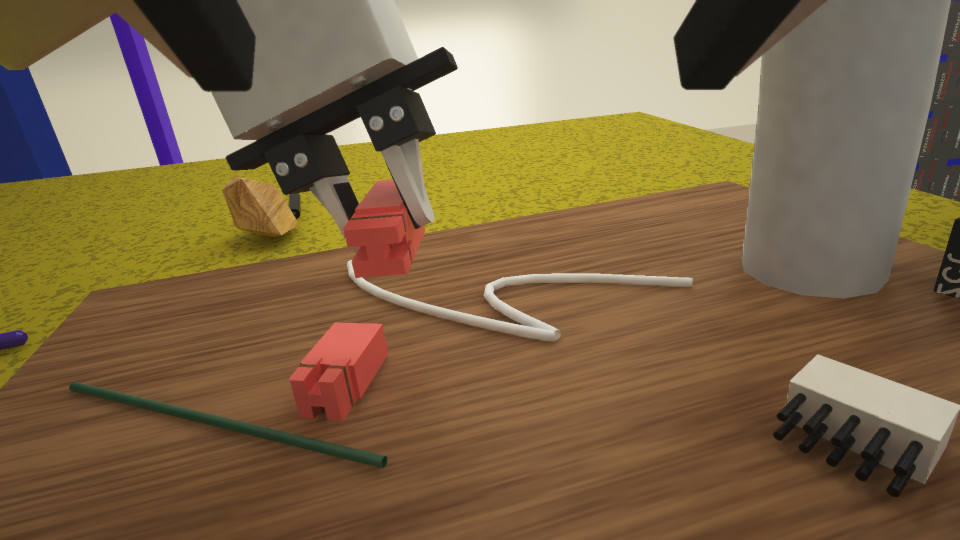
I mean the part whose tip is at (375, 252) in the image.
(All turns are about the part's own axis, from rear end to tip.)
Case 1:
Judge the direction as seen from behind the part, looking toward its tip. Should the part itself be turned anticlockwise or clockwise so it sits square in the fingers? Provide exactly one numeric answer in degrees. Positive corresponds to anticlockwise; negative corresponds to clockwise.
-18
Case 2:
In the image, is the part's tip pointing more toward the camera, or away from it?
Toward
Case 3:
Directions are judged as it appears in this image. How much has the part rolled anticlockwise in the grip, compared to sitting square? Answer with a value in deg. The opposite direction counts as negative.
-18
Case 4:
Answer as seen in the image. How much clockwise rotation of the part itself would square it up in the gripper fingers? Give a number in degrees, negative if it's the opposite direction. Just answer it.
-18
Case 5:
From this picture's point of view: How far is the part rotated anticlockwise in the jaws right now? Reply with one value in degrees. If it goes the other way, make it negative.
-18
